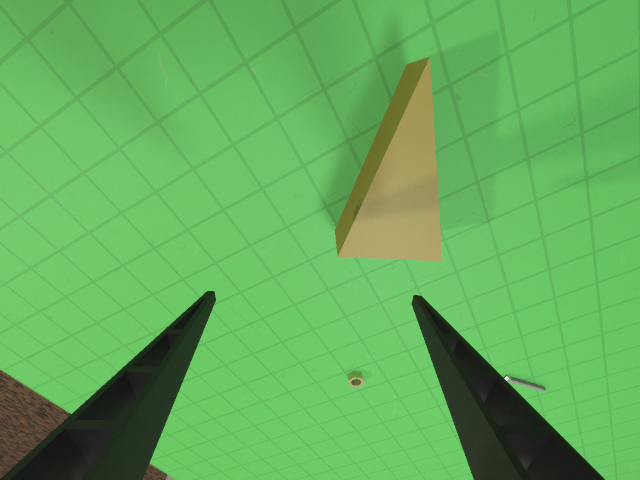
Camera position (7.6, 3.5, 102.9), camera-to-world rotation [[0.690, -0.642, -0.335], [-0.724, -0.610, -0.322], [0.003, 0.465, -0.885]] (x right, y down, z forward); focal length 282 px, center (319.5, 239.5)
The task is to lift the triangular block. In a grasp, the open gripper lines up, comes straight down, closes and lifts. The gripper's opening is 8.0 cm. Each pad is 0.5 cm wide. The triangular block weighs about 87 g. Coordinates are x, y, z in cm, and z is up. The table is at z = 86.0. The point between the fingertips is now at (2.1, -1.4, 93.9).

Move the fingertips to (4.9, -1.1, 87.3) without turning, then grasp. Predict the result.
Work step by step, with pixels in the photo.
Open fingertips: (275, 189) and (414, 193)
Their height above the table: 1.3 cm
Way in: a finger hits the triangular block at (432, 210).
Answer: A finger hits the triangular block on the way in.
